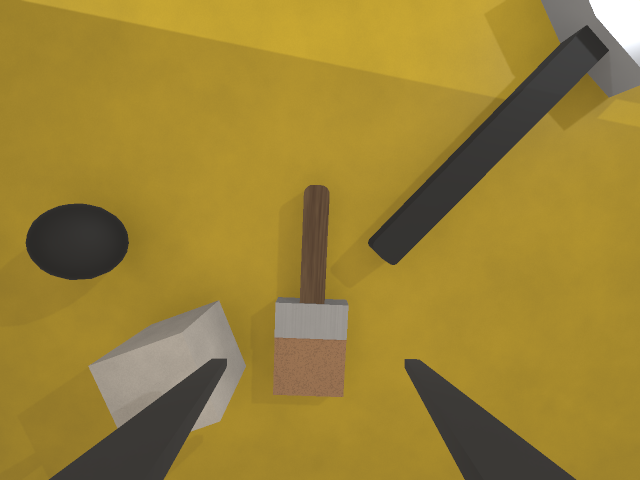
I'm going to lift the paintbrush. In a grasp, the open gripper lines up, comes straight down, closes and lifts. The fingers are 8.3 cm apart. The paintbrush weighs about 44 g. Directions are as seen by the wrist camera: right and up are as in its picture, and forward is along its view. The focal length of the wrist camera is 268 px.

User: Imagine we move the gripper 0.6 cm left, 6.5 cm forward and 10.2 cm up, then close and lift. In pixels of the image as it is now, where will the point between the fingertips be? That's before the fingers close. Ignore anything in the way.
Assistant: (309, 177)

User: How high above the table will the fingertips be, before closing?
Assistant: 0.7 cm

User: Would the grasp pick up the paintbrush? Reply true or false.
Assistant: false

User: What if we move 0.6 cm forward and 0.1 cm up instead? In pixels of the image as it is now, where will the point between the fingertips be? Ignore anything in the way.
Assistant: (316, 353)

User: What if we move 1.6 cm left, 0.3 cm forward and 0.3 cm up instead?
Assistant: (282, 353)

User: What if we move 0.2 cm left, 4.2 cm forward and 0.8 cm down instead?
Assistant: (313, 344)

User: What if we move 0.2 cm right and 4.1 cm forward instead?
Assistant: (320, 332)
